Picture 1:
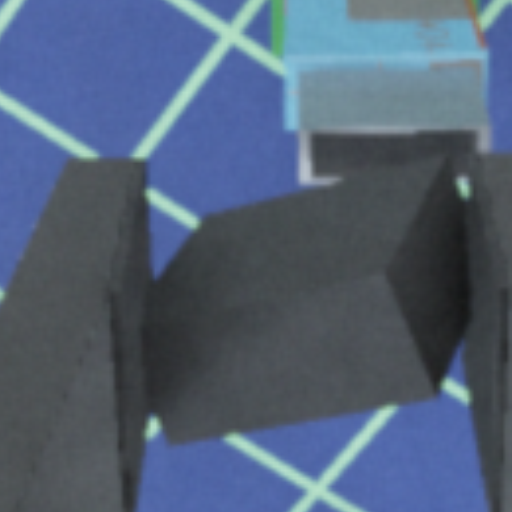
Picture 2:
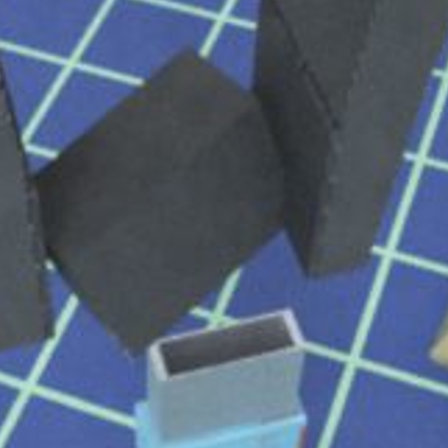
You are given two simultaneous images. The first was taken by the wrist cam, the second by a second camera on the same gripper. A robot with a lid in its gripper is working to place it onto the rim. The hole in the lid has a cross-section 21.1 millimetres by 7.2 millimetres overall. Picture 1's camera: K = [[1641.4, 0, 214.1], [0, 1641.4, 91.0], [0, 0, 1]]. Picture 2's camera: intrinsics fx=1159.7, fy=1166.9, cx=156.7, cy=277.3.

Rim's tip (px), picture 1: (394, 155)
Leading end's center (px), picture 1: (345, 238)
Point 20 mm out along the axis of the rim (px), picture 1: (406, 243)
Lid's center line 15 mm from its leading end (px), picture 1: (297, 319)
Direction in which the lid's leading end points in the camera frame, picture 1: [0.34, -0.39, 0.85]
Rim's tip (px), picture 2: (226, 344)
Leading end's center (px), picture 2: (187, 259)
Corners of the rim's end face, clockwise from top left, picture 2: (147, 342), (290, 309), (305, 346), (159, 381)
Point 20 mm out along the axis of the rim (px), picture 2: (234, 251)
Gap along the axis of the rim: 19.7 mm
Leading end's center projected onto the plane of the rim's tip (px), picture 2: (184, 351)
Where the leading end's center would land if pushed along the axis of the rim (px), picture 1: (340, 151)
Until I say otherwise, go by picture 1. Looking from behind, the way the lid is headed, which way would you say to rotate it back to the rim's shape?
Clockwise.
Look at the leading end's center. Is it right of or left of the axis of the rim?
Left
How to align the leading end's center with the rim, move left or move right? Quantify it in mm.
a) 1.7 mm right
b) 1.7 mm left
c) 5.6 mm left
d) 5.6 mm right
d
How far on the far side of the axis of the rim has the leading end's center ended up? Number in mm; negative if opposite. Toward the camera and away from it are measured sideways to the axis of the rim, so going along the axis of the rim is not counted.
-1.0
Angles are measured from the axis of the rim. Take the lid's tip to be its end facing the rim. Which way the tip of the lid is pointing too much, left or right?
It points too much to the right.
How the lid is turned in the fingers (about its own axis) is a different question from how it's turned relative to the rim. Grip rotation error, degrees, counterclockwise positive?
+22°
